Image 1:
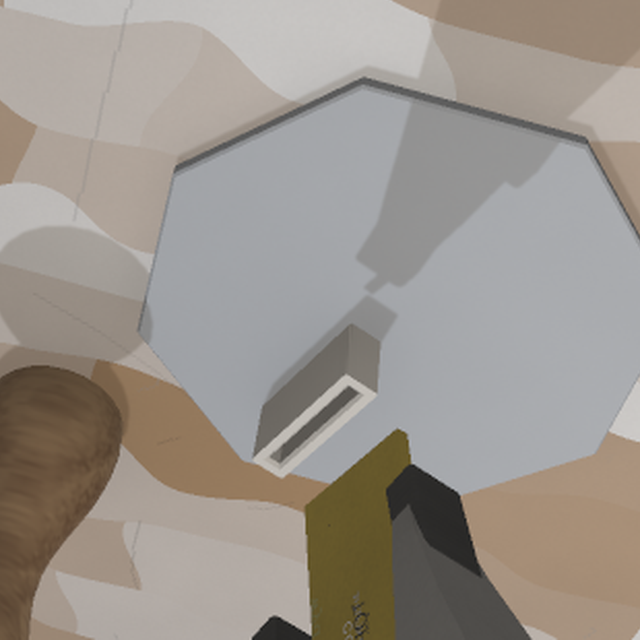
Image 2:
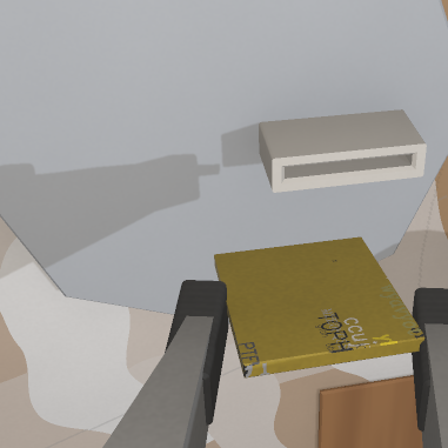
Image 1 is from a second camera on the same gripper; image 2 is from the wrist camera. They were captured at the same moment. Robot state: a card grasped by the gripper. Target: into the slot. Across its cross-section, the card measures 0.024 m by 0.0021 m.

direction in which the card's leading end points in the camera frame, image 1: [-0.03, -0.61, 0.79]
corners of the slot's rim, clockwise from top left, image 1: (268, 459), (348, 388), (359, 395), (279, 466)
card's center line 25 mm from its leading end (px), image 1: (368, 615)

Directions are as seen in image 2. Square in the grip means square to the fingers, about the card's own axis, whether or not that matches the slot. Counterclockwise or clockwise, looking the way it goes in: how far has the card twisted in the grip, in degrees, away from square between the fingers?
counterclockwise, 2.9 degrees
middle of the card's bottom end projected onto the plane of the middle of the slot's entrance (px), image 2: (265, 181)

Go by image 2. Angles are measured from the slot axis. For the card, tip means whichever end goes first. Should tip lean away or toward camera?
toward

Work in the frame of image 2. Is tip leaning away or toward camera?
away
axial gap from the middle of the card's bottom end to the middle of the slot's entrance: 21.3 mm
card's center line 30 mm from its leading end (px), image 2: (333, 349)
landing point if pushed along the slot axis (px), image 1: (362, 377)
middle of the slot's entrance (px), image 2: (350, 168)
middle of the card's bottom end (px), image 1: (354, 469)
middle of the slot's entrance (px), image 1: (312, 428)
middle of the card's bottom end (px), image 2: (289, 250)
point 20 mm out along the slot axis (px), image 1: (301, 515)

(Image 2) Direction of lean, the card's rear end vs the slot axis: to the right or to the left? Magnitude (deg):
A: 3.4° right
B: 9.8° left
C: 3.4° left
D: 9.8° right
A

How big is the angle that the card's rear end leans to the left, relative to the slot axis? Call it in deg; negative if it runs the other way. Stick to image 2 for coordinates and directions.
-3.4
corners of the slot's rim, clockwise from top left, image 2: (285, 168), (413, 155), (412, 167), (285, 180)

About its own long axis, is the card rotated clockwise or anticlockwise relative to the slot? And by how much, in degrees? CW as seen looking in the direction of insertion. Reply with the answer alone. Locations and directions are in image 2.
0.0°
